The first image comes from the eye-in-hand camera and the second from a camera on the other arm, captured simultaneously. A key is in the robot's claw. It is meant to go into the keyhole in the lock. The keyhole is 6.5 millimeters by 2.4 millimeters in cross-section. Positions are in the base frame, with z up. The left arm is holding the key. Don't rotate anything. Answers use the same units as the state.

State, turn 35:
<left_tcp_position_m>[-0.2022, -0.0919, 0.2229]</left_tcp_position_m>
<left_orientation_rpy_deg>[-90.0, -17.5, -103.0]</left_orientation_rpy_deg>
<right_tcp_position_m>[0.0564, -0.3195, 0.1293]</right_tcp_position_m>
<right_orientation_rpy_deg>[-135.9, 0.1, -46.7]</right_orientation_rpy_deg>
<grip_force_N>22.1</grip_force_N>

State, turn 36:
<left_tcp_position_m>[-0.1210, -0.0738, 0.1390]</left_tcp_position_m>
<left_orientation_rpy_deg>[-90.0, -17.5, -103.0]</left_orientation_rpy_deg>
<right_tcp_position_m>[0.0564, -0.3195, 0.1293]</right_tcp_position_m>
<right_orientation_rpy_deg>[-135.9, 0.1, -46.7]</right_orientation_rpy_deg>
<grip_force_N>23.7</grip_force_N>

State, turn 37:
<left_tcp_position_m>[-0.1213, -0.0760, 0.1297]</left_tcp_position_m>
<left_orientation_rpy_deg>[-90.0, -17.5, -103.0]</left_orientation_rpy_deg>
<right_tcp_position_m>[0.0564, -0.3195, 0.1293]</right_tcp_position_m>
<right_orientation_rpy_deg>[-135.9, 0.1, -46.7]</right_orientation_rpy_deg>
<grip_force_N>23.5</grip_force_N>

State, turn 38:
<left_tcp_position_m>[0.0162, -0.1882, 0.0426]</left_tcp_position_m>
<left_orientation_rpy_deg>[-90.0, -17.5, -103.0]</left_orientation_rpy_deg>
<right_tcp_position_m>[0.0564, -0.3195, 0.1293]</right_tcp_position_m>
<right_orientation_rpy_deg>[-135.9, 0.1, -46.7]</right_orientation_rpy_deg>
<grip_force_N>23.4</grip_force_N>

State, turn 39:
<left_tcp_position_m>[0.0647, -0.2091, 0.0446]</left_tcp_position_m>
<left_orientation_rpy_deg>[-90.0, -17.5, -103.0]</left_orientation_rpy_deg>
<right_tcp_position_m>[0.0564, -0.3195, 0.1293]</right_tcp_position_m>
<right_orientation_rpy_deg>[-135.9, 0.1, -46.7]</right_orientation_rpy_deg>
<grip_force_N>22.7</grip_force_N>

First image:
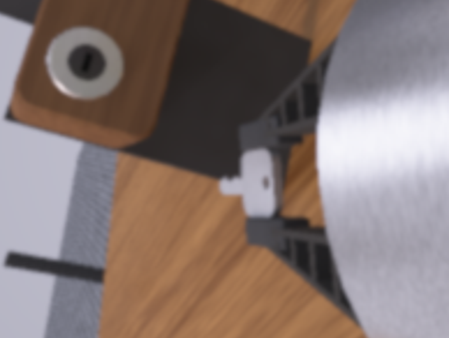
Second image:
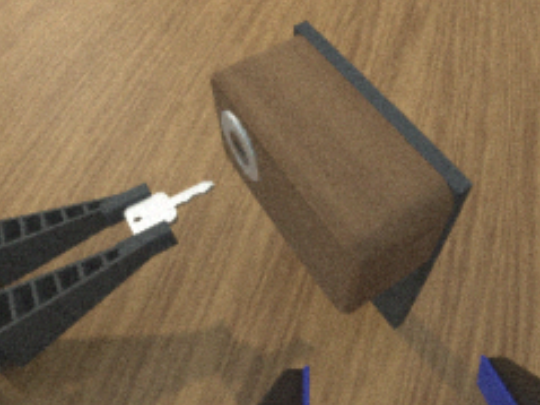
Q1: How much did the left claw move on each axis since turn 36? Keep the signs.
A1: [0.1857, -0.1353, -0.0944]

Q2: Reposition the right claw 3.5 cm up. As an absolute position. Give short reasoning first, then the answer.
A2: Now at [0.0564, -0.3195, 0.1293]
Move by [0.0000, 0.0000, 0.0350]
x: 0.0564 + 0.0000 = 0.0564
y: -0.3195 + 0.0000 = -0.3195
z: 0.1293 + 0.0350 = 0.1643
So: [0.0564, -0.3195, 0.1643]
